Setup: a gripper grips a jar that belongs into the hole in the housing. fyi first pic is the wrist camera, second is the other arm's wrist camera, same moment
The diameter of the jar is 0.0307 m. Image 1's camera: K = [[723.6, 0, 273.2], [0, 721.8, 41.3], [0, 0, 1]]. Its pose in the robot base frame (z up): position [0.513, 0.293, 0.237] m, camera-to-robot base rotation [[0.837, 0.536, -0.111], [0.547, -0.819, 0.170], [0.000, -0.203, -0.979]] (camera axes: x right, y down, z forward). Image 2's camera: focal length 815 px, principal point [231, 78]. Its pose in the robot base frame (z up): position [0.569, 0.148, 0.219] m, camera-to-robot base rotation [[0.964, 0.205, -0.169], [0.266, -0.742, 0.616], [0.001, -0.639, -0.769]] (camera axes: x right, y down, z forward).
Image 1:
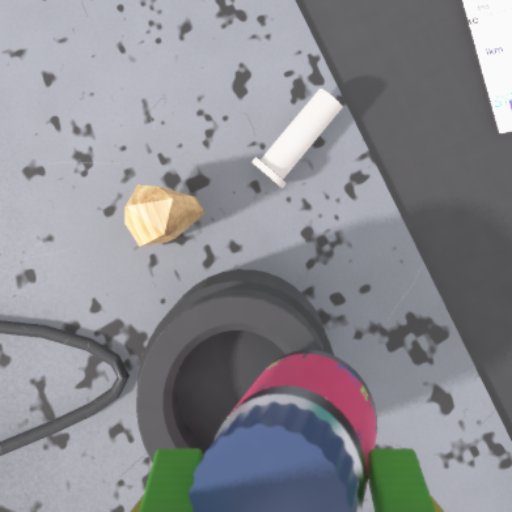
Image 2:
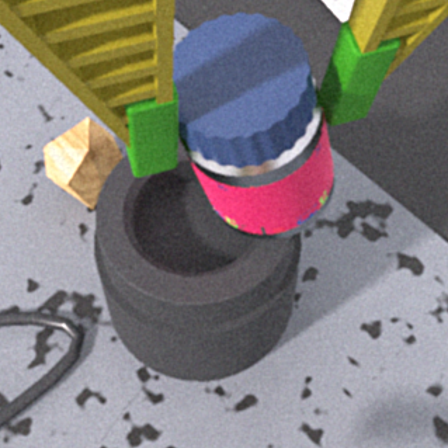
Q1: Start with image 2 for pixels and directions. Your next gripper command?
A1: Swing the jar's rear end 11 degrees right and 7 degrees away from the camera, pivoting on its leading end. Move the jar 18.5 mm left and 4.1 mm toward the camera. Then slide it straight in.
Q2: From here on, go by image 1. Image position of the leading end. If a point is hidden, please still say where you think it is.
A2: [313, 415]
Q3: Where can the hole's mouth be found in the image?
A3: [235, 400]
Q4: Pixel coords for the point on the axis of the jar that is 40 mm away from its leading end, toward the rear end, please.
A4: [279, 489]
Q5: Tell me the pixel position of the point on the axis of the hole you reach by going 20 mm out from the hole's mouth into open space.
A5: [231, 426]
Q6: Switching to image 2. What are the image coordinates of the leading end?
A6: [272, 183]
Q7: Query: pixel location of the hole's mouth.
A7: [196, 208]
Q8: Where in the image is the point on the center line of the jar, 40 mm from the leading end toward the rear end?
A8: [243, 97]
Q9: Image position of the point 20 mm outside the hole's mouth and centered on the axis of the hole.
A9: [193, 163]
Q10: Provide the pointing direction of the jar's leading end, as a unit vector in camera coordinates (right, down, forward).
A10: [0.19, 0.54, 0.82]
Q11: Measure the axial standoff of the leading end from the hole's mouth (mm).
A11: 5.4 mm
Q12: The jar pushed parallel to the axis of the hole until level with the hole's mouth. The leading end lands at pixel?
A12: [271, 194]
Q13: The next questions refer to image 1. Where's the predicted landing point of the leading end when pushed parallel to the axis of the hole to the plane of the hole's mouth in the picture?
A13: [312, 408]
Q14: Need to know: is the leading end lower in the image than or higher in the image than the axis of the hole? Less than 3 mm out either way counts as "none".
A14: none
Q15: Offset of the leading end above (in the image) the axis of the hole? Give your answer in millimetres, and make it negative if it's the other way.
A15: -1.9
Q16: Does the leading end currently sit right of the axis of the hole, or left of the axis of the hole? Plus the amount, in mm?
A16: Right, 18.9 mm
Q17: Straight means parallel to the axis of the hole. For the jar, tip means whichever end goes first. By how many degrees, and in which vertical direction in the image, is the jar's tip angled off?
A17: 3° up
